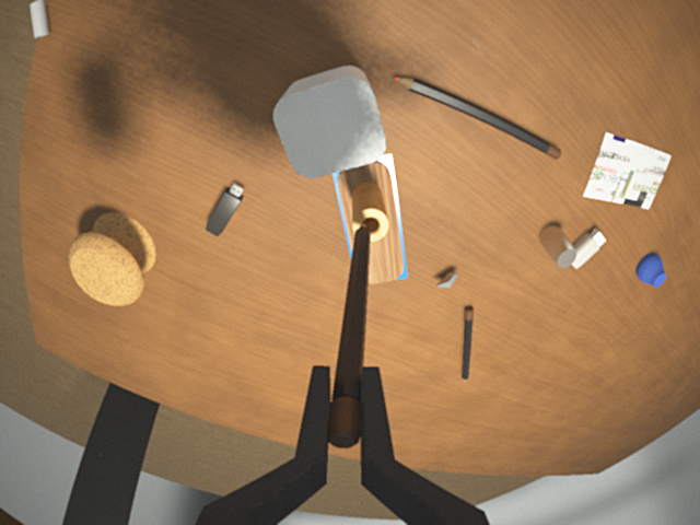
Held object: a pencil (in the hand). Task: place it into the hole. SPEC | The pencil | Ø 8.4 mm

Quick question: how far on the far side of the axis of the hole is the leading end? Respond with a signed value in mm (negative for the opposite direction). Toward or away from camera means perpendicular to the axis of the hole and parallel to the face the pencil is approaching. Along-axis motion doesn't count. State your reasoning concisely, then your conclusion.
Leading end at [363, 224], hole at [370, 225]
Gap along the axis ≈ 0.2 mm
Pushed straight in, it lands at [363, 224]
Its miss has a component of 2.1 px nearer to the camera
Scale that way ≈ 1.72 px/mm
Offset = 2.1 / 1.72 = 1.2 mm
Final answer: -1.2

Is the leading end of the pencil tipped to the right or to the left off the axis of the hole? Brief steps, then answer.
Leading end at [363, 224]
50 mm back along its center line: [358, 276]
If it were straight, that would be at [367, 276]
The difference has a component of 8.9 px to the left
At about 2.48 px/mm, that's 8.9 / 2.48 = 3.6 mm
Its back end leans asin(3.6 / 50) = 4° that way, so its leading end points to the right
Final answer: right

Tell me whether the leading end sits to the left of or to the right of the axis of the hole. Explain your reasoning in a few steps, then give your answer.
Leading end at [363, 224], hole at [370, 225]
Gap along the axis ≈ 0.2 mm
Pushed straight in, it lands at [363, 224]
Its miss has a component of 6.8 px to the left
Scale that way ≈ 1.9 px/mm
Offset = 6.8 / 1.9 = 3.6 mm
Final answer: left

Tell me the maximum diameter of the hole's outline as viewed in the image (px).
17 px

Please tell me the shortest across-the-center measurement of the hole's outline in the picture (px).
16 px

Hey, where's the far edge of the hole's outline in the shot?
[371, 233]

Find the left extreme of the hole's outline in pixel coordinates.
[362, 226]

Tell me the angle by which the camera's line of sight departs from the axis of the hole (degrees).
25°

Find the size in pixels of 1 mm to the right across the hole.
1.9

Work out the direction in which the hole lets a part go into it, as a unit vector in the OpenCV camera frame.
[0.00, -0.51, 0.86]

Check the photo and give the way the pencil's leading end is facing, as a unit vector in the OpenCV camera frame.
[0.07, -0.51, 0.85]

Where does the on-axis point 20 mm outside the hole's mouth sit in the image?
[372, 243]
